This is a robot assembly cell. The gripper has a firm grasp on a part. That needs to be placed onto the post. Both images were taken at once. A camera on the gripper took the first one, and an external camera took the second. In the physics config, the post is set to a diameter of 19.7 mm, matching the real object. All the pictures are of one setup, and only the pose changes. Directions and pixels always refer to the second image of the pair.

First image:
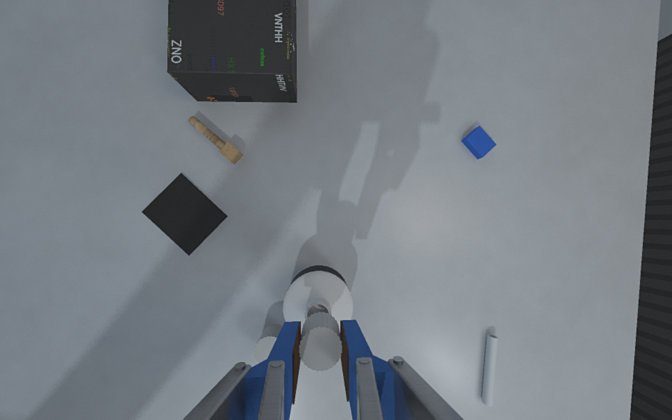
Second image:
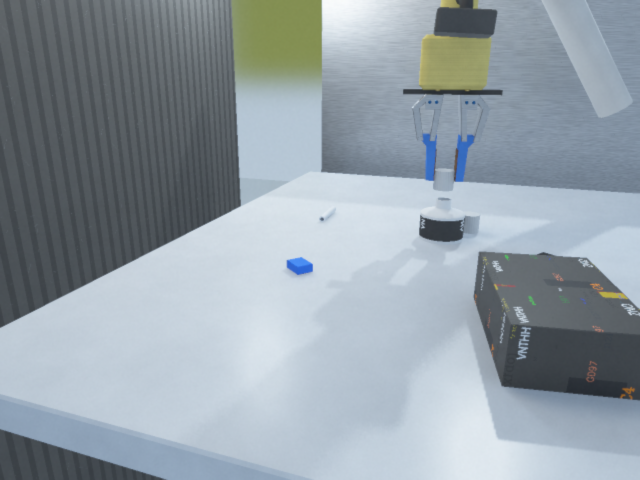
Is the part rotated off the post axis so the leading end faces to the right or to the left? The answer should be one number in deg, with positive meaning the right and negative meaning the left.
0
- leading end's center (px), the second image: (442, 189)
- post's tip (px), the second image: (443, 199)
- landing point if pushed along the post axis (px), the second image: (442, 197)
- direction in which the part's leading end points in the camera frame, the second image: [0.00, 0.95, 0.32]

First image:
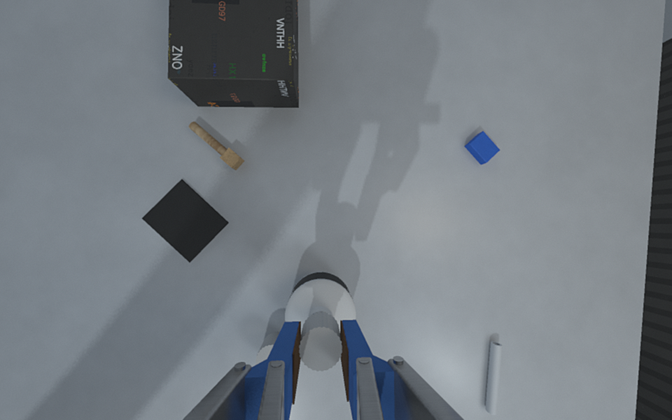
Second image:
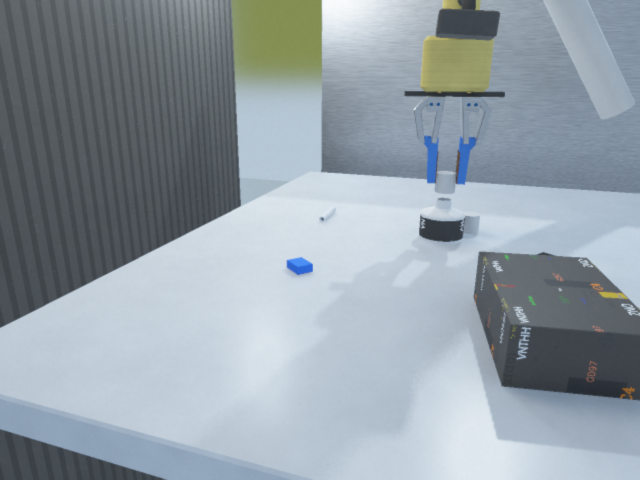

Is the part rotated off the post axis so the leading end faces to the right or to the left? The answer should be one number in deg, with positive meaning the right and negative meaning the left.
0
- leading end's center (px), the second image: (444, 191)
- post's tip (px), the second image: (443, 199)
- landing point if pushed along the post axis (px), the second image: (443, 199)
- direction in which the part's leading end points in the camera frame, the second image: [0.00, 0.95, 0.32]
